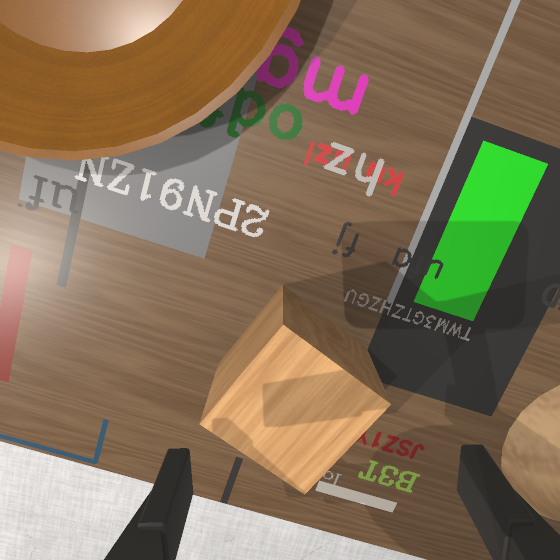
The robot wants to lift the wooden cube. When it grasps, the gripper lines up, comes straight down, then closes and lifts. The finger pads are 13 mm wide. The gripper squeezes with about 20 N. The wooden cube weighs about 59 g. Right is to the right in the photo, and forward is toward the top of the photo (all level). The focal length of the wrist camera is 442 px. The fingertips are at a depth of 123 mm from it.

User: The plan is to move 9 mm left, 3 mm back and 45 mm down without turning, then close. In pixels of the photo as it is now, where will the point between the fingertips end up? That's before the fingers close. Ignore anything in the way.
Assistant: (289, 394)

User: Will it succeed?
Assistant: Yes
